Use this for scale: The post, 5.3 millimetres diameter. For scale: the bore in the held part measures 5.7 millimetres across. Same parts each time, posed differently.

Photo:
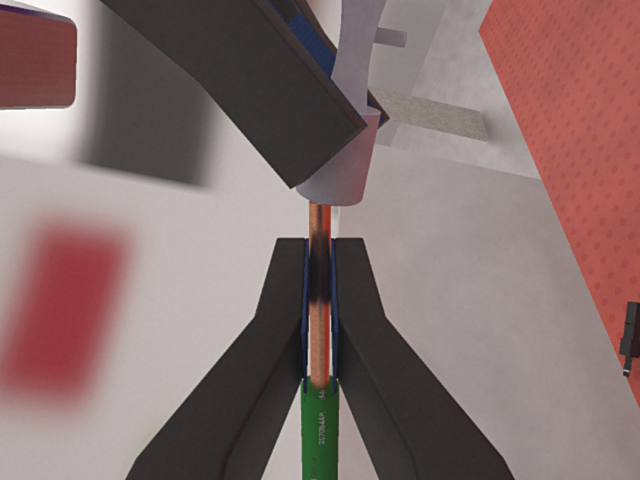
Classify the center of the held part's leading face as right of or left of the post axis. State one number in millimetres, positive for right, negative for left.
+2.1
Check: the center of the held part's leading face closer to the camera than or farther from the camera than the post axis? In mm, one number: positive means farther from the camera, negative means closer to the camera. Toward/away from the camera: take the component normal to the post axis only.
-1.5
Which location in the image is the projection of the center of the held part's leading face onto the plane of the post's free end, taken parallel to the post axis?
(328, 203)

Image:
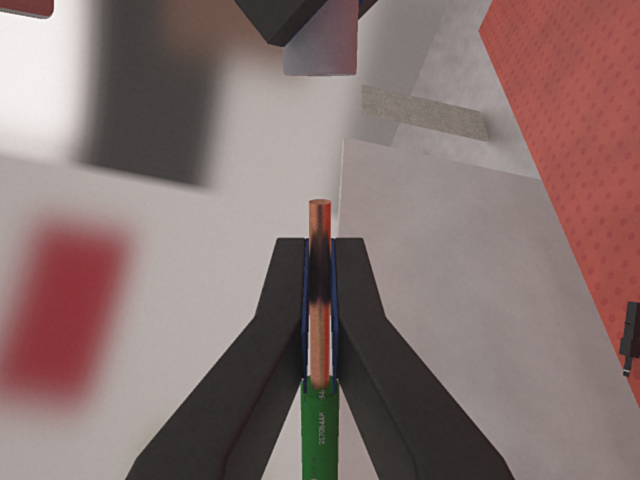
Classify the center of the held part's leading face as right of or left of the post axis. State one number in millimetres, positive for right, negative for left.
0.0
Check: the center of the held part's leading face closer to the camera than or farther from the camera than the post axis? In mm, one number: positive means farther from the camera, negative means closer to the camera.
0.0
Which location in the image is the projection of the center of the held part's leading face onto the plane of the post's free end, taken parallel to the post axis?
(319, 201)

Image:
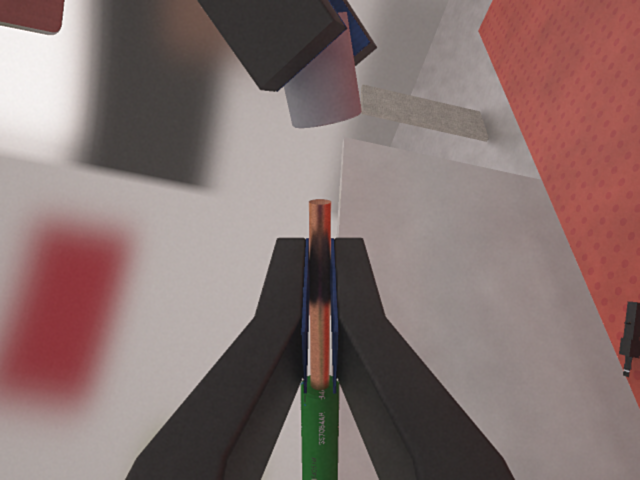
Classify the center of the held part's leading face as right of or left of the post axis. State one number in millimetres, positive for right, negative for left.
+1.5
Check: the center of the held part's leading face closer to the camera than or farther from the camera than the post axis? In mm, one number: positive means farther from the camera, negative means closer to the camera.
+0.1
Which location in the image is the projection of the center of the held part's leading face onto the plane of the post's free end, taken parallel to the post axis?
(326, 201)

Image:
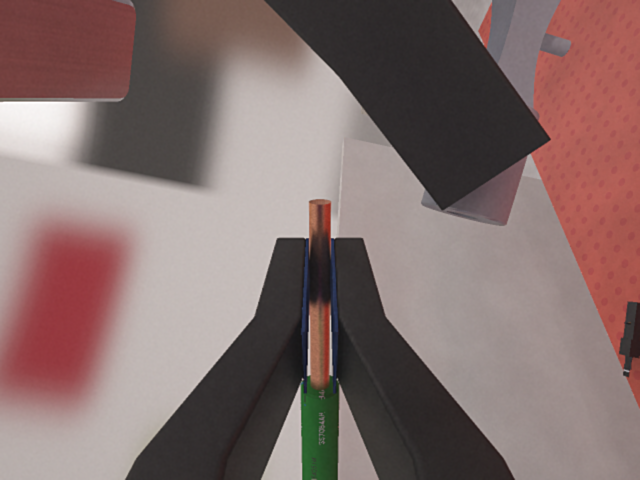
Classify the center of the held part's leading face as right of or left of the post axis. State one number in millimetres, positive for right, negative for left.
+29.3
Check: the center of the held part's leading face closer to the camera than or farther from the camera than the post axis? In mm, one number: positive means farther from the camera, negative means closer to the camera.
-17.2
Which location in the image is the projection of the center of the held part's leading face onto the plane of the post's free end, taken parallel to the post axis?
(460, 230)

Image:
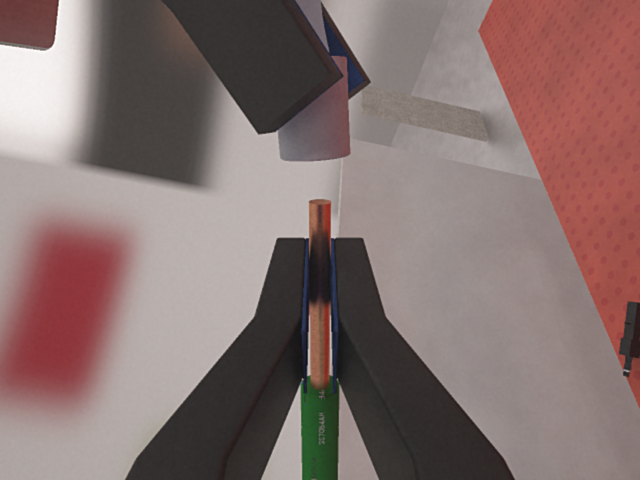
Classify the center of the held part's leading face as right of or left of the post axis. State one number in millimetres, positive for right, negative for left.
-1.1
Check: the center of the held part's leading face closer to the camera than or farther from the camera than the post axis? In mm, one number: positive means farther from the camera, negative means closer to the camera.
-2.4
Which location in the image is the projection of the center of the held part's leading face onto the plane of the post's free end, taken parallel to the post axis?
(315, 204)
